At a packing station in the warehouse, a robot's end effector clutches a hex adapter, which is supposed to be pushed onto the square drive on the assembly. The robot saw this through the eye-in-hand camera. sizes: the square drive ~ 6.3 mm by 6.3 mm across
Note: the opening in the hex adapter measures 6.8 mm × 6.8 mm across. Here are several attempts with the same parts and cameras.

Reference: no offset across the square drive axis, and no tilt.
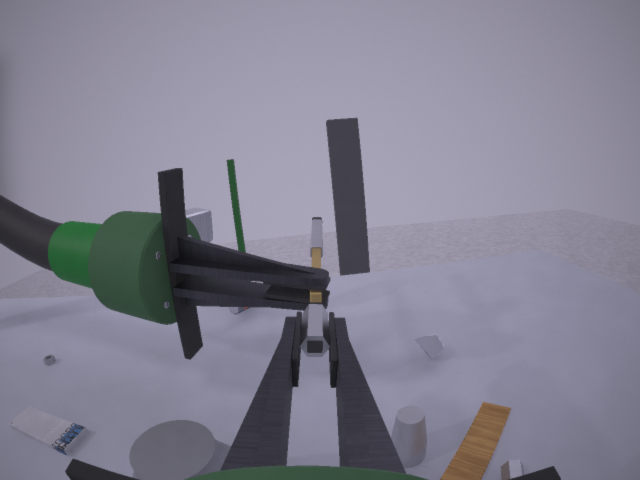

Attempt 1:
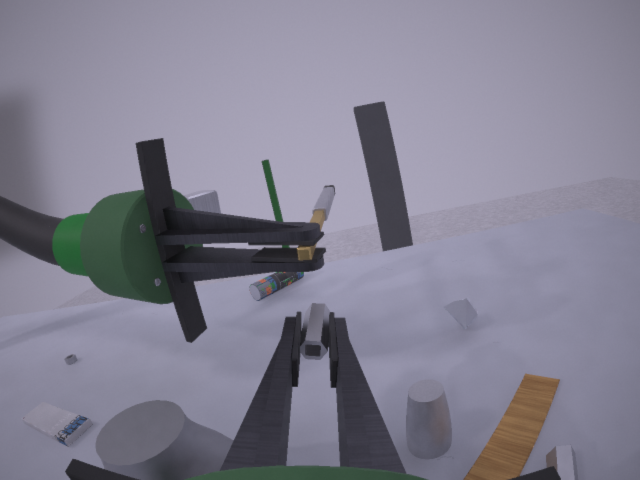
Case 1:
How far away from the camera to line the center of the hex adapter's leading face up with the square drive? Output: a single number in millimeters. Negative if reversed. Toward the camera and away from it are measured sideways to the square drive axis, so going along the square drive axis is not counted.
-27.8
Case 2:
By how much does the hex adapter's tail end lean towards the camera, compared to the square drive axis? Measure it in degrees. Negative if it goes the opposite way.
-5
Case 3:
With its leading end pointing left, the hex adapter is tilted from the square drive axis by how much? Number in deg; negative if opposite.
2
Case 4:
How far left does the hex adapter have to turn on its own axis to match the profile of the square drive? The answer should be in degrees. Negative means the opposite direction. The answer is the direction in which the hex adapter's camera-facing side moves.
8
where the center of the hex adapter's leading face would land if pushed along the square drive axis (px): [318, 311]

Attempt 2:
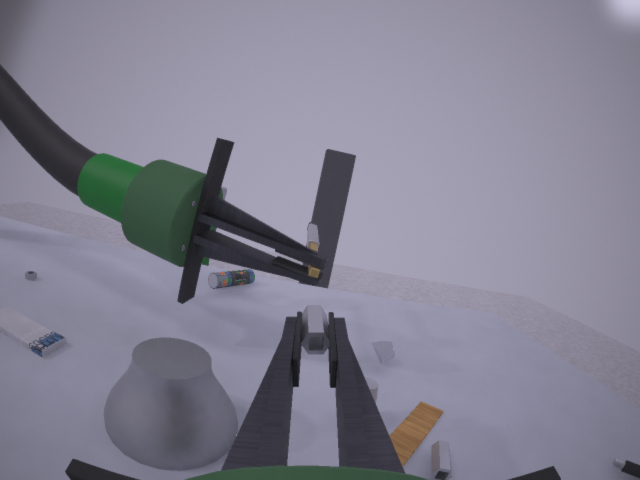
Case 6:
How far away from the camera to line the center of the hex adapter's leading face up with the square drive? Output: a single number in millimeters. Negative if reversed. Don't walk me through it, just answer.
-0.1
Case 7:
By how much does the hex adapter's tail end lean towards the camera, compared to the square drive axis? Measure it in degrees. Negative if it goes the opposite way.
0
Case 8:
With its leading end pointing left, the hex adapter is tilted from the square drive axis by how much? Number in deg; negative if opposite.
1
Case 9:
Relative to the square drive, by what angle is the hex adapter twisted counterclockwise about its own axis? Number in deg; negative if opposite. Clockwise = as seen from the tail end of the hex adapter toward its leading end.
18
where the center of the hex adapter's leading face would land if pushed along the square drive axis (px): [312, 273]

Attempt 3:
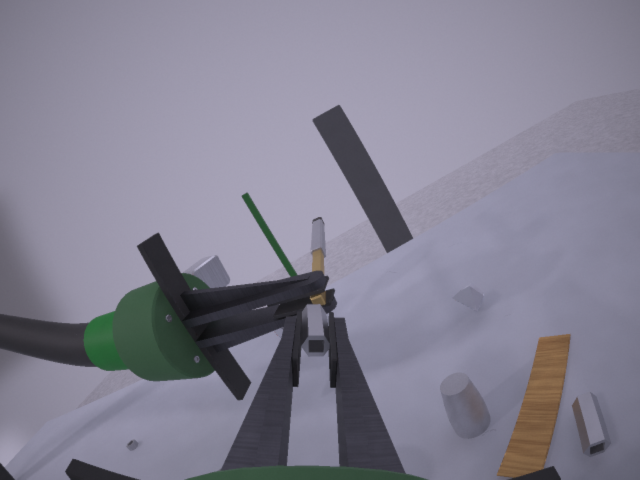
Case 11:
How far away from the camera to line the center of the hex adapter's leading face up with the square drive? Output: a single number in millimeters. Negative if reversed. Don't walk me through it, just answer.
-0.8
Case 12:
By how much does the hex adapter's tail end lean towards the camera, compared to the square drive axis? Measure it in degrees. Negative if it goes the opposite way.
1
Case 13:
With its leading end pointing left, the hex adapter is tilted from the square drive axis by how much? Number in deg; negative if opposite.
3
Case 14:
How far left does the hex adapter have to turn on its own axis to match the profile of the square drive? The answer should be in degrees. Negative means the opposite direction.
25
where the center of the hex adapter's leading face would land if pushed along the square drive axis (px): [313, 303]

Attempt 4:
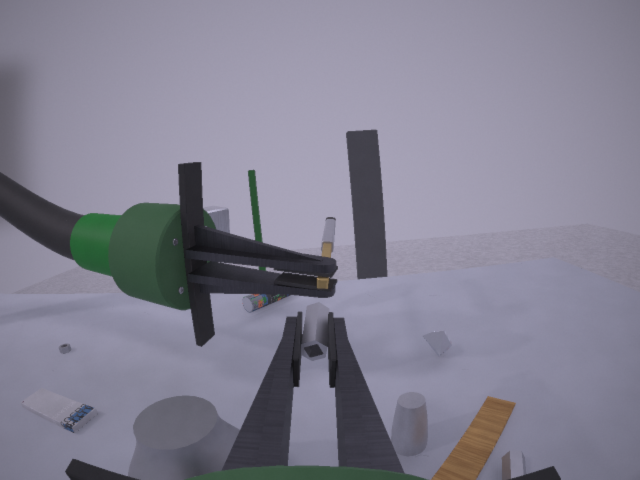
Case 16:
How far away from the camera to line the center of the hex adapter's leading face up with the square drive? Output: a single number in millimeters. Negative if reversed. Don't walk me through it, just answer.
-3.6
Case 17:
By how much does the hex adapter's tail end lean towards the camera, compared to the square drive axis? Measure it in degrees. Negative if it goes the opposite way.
-9
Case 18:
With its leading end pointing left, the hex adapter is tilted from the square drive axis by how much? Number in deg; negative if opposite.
1
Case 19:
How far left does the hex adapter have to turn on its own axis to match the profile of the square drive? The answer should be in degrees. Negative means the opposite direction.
-24
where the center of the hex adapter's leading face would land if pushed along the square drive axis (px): [320, 289]

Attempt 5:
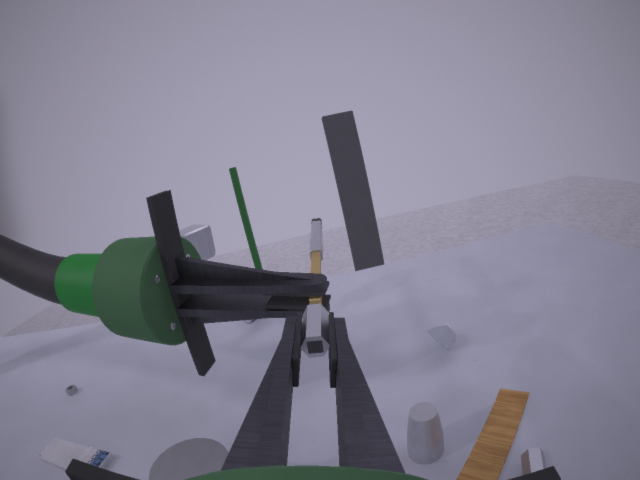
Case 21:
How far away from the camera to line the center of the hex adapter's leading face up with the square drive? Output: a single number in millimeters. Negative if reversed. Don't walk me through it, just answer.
2.6
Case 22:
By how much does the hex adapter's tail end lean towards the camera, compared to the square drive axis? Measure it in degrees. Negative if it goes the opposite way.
0
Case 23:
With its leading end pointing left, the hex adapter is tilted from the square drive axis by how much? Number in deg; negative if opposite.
0
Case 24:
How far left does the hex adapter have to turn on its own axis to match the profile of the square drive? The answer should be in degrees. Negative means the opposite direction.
-1
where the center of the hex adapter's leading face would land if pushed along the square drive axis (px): [315, 300]

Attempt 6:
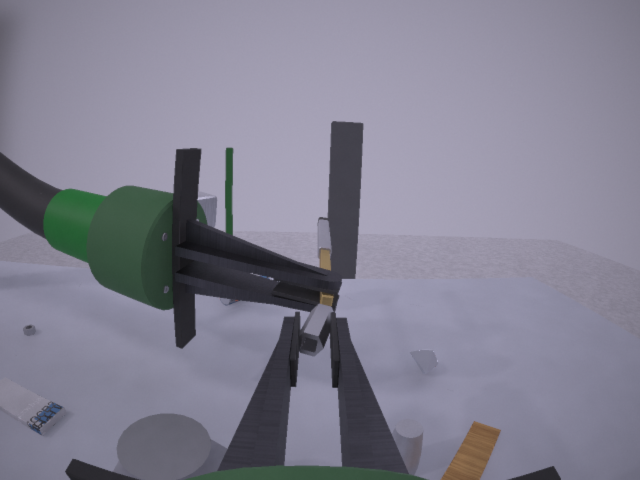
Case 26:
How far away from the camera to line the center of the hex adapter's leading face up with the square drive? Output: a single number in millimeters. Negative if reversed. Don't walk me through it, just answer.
-1.2
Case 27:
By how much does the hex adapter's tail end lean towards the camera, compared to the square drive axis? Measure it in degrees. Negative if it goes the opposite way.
3
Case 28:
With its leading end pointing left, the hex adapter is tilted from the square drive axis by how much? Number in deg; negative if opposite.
-13
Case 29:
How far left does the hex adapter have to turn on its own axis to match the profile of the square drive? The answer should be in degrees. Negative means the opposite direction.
1
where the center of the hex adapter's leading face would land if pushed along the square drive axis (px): [323, 303]

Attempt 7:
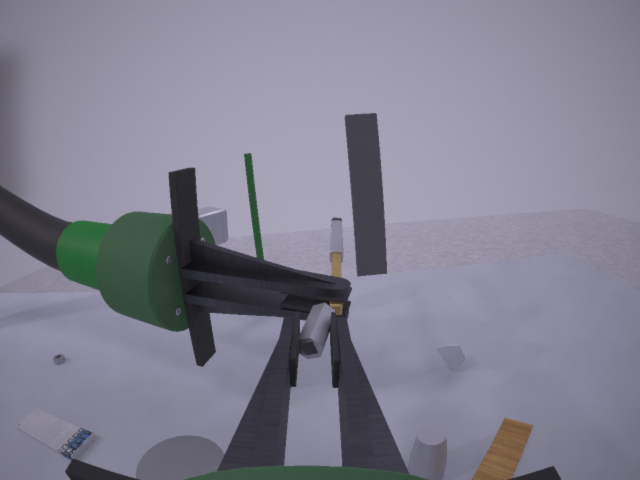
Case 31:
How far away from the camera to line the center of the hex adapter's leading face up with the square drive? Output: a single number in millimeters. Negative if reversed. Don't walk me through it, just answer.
0.7
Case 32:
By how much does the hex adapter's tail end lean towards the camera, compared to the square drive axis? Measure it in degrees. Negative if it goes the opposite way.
-4
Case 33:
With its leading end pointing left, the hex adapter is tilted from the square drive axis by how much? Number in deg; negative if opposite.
-11
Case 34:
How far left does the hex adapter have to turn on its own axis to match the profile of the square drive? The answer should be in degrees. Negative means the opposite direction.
-25
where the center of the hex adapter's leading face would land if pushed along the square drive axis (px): [323, 308]
